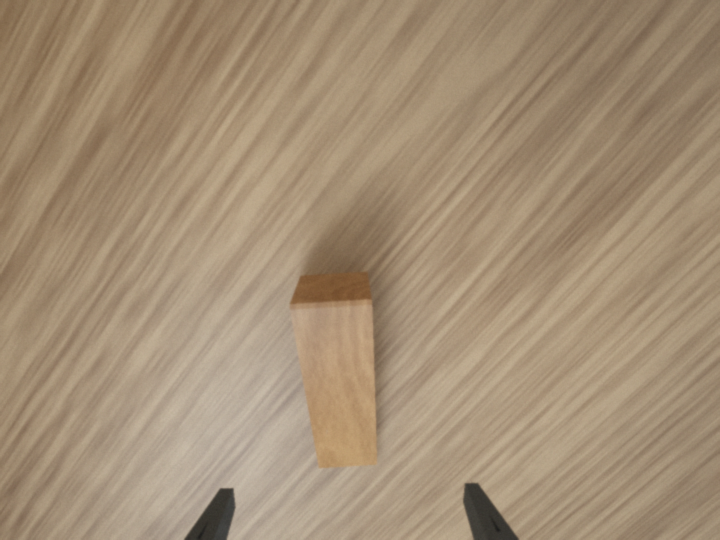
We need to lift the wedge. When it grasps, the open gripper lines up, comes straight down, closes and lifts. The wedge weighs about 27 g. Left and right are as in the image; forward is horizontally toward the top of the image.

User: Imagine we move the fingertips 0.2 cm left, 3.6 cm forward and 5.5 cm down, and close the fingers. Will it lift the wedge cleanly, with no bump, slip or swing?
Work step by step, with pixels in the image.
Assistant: Open fingertips: (259, 310) and (427, 308)
Their height above the table: 0.7 cm
Way in: clear.
The fingers overlap it by 2.2 cm from their tips.
Width at the pads: 2.7 cm
Once gripped, the pads press on it head-on.
Weight: about 27 g
Center of mass: (339, 361), 2.1 cm horizontally from the middle of where it's gripped
The pads can hold that.
Answer: Yes
